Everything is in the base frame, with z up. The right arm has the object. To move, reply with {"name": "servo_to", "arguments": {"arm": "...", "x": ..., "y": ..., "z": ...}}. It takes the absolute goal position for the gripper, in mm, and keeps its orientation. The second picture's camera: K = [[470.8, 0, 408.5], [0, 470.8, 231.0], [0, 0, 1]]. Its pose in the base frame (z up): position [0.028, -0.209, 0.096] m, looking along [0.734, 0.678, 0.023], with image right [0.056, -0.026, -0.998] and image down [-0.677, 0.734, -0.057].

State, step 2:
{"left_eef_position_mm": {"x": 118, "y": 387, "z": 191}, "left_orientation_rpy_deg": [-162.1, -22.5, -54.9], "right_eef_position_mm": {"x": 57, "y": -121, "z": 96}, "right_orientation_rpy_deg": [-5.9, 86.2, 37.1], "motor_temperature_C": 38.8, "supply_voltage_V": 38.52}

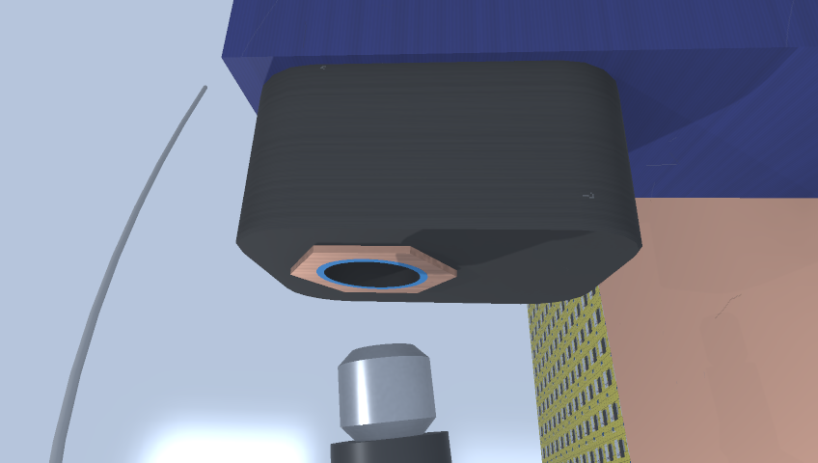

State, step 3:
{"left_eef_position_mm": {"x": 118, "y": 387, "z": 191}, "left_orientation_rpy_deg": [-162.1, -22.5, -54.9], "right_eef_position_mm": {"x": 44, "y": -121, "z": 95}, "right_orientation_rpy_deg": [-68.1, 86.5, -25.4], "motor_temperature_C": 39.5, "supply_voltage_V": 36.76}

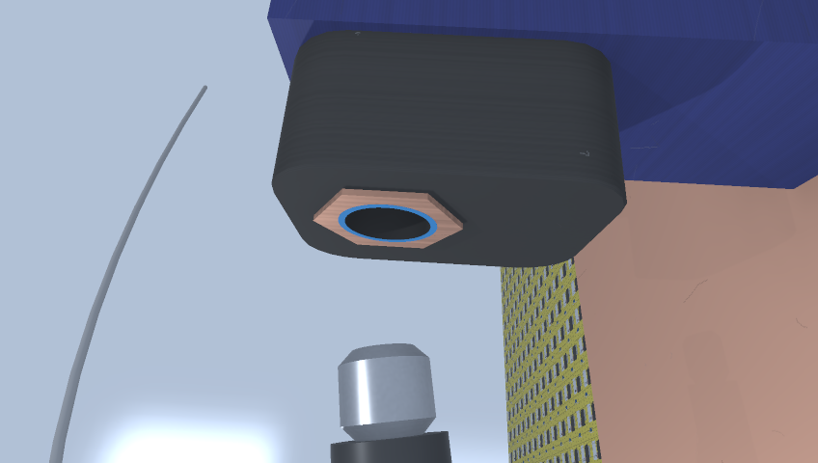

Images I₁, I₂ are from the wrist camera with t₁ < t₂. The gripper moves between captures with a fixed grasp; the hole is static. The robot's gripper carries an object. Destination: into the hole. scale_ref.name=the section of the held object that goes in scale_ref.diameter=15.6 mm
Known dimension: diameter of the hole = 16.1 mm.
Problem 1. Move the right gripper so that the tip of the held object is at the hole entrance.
{"name": "servo_to", "arguments": {"arm": "right", "x": 64, "y": -132, "z": 96}}
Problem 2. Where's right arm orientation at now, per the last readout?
[-68.1, 86.5, -25.4]
